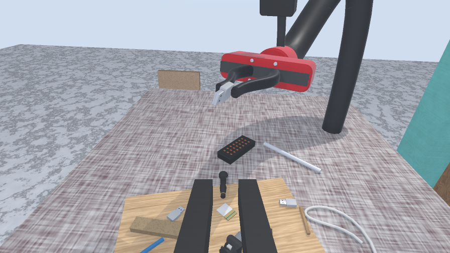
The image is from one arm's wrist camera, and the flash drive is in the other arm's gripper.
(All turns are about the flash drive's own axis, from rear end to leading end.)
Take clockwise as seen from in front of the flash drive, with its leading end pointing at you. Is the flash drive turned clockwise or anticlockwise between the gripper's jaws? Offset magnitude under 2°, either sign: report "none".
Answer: clockwise

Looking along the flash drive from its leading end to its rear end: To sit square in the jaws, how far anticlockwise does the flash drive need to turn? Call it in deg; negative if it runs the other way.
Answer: 16
